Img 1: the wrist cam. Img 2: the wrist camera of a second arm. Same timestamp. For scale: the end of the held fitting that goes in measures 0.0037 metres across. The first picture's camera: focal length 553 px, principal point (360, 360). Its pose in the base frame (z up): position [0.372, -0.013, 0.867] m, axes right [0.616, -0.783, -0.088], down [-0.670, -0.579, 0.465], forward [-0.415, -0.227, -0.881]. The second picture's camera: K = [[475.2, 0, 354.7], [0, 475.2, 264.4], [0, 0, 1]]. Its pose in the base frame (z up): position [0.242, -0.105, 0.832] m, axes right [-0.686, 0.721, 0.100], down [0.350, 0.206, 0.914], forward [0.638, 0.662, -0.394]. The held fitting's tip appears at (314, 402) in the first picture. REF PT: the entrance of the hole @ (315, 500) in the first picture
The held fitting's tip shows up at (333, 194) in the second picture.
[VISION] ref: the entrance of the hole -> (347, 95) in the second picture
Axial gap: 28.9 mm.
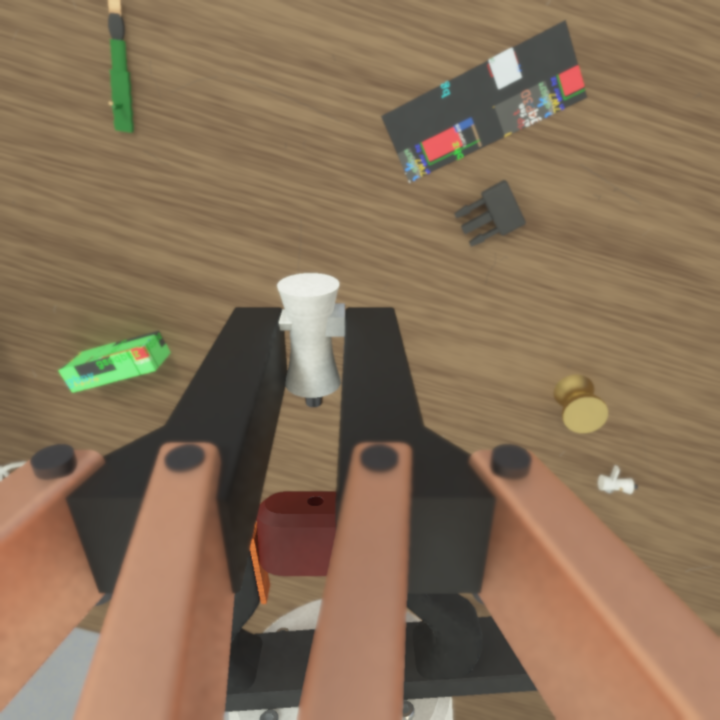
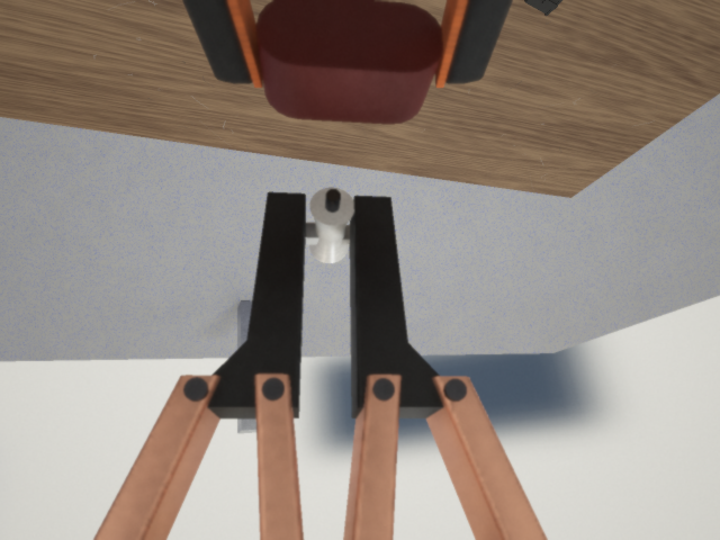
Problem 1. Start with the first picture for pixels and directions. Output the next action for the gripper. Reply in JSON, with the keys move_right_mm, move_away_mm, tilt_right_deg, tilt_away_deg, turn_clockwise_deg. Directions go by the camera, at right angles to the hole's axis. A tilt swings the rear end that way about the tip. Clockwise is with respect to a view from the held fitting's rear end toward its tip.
{"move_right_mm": -0.3, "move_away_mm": 7.1, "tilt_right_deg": 1, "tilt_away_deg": 9, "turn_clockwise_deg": 0}
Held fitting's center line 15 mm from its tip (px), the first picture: (311, 338)
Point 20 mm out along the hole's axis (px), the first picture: (313, 425)
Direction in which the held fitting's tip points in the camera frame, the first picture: [0.00, 0.87, 0.50]
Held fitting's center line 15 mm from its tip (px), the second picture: (330, 226)
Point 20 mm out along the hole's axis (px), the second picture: (340, 150)
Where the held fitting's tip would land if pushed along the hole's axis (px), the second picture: (341, 127)
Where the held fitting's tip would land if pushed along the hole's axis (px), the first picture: (317, 519)
